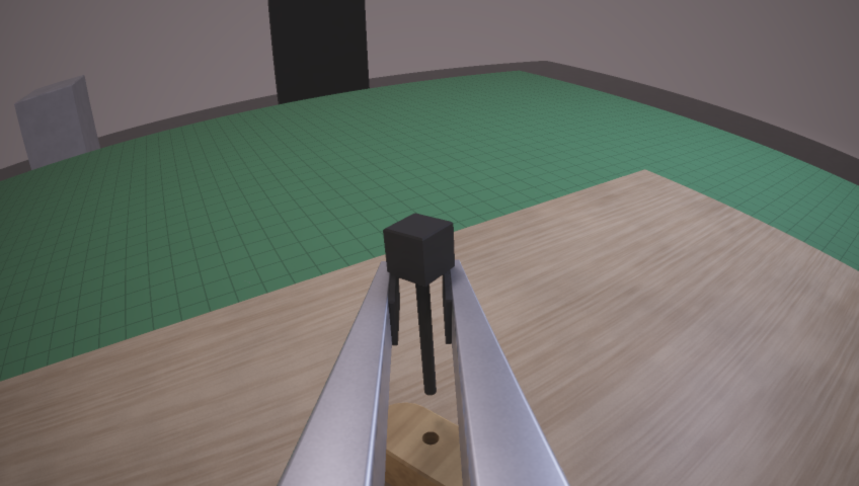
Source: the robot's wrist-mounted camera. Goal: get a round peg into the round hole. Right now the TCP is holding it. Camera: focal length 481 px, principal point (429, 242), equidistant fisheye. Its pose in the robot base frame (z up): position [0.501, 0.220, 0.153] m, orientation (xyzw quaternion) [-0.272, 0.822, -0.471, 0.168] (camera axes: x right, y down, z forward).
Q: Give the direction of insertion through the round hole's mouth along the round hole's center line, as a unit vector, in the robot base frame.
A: [0.00, 0.00, -1.00]
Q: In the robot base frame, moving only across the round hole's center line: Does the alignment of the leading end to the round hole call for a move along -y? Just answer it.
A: No
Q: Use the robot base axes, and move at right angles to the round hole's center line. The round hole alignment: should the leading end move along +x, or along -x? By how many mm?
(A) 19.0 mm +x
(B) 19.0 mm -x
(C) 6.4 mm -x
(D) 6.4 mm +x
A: C
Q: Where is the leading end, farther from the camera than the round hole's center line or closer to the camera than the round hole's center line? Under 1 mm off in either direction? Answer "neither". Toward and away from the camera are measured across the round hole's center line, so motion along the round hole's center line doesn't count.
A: Farther
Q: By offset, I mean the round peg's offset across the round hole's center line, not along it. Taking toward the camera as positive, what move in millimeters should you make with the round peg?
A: 10.8 mm
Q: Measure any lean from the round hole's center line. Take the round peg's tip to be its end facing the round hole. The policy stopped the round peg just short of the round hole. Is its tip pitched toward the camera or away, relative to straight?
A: Its tip is pitched toward the camera.
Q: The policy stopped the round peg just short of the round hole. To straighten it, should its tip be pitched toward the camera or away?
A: Its tip should be pitched away from the camera.
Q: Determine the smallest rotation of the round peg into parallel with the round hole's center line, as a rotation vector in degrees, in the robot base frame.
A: [-2, -4, 0]
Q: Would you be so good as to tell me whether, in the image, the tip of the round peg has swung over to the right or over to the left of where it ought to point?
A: It has swung 2° over to the right.
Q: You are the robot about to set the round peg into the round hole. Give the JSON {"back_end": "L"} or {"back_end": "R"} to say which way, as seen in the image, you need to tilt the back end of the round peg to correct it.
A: {"back_end": "R"}
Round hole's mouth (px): (430, 438)
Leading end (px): (430, 391)
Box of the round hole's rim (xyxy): [422, 431, 439, 444]
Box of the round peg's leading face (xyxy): [424, 387, 436, 396]
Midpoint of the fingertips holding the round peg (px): (420, 279)
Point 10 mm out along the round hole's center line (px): (430, 419)
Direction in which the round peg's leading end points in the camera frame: [0.06, 0.90, 0.43]
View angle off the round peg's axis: 47 degrees
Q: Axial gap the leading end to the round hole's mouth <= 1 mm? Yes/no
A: No
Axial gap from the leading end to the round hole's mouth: 11.4 mm
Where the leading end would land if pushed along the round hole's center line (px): (431, 413)
